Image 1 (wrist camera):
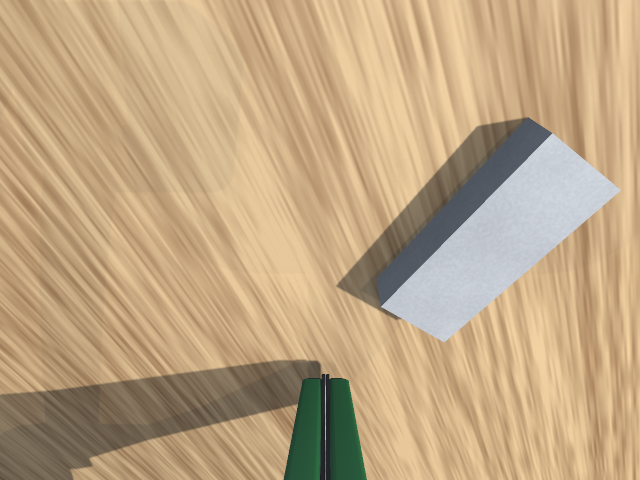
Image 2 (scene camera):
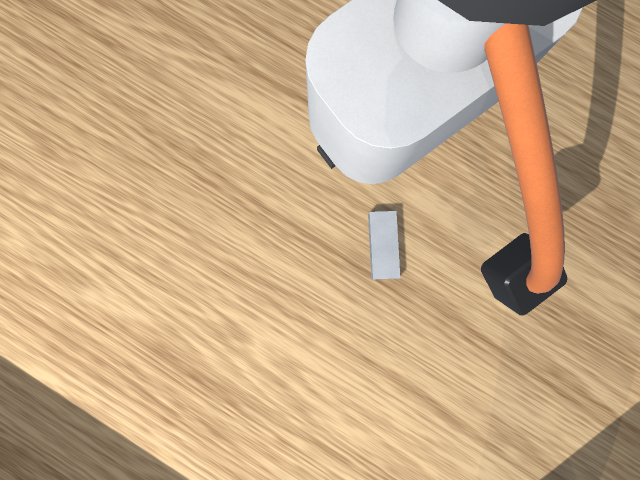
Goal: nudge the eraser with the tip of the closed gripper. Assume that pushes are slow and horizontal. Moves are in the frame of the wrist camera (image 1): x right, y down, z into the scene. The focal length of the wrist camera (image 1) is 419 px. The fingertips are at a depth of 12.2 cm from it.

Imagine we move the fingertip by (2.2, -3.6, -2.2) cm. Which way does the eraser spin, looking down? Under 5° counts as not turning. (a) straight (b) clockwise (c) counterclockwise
b
